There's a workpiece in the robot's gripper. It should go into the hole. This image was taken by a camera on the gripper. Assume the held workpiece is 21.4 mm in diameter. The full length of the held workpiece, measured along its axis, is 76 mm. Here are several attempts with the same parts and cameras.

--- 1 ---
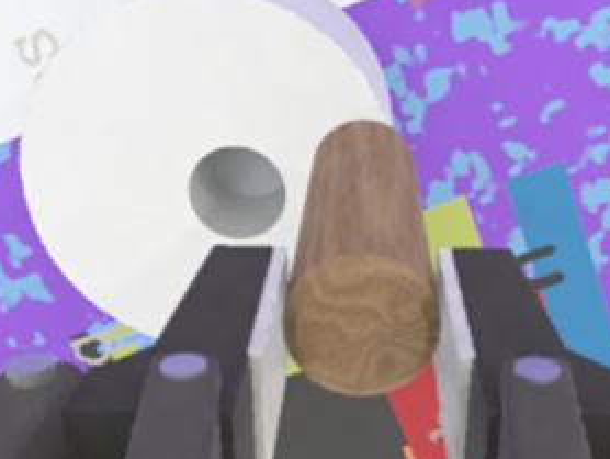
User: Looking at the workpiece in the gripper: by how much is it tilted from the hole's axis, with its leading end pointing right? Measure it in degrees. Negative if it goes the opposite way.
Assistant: 0

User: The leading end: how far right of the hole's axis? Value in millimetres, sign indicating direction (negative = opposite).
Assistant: 25.6
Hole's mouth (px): (237, 193)
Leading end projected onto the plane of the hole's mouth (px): (363, 144)
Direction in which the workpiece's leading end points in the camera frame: [-0.01, -0.42, 0.91]

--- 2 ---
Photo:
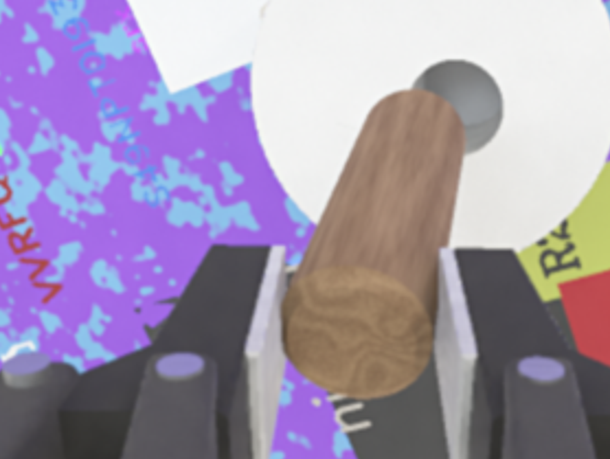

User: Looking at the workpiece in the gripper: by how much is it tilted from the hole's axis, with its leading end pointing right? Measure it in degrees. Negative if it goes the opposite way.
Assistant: -2

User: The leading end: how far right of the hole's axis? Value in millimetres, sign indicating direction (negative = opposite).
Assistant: -5.4
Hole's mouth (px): (454, 108)
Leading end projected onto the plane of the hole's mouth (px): (431, 106)
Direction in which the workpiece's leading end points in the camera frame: [0.15, -0.51, 0.85]

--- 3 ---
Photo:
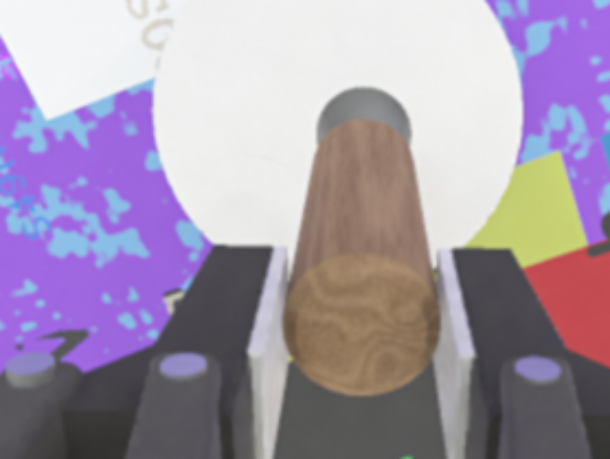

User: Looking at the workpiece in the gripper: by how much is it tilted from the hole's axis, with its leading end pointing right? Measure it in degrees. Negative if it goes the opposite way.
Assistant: 0

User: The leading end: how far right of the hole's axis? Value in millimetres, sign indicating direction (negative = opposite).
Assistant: 0.0
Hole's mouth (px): (363, 134)
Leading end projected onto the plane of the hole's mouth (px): (363, 134)
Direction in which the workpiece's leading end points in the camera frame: [-0.01, -0.42, 0.91]
